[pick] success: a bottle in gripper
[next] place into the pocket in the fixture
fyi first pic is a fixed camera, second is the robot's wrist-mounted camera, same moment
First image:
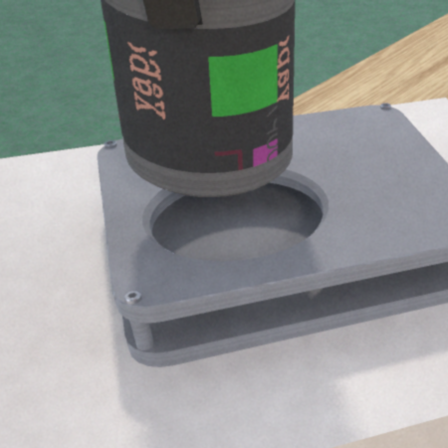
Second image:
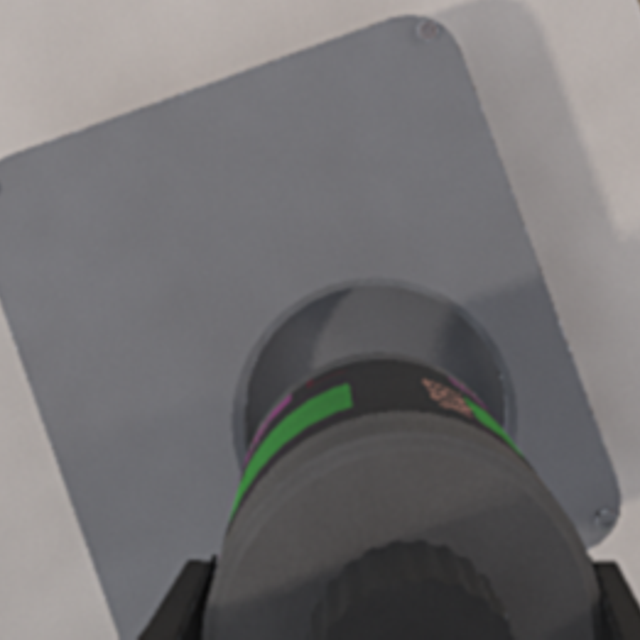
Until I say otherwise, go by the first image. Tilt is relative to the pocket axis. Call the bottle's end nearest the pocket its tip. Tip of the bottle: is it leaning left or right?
Left.

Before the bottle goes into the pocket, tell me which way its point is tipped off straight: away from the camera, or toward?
Away

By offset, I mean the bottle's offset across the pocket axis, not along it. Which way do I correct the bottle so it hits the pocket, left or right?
right

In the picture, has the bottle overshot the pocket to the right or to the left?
It has overshot to the left.
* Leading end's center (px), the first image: (211, 154)
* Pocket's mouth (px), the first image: (237, 208)
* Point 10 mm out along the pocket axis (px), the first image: (233, 182)
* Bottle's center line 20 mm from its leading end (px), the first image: (207, 97)
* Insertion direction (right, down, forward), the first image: [-0.02, 0.79, 0.61]
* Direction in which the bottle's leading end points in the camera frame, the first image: [-0.12, 0.74, 0.67]
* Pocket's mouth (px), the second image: (375, 420)
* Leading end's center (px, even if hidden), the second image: (376, 486)
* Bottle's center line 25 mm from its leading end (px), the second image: (385, 531)
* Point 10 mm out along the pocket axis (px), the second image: (374, 437)
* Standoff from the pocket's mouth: 20.8 mm
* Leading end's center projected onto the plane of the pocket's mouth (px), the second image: (378, 447)
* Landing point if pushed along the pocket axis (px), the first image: (220, 209)

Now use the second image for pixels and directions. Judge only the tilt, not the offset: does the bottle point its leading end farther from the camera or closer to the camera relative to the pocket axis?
Farther

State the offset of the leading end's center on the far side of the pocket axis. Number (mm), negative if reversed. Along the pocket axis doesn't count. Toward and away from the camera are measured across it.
5.7

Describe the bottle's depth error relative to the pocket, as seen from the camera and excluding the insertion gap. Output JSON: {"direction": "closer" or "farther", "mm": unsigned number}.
{"direction": "farther", "mm": 5.7}
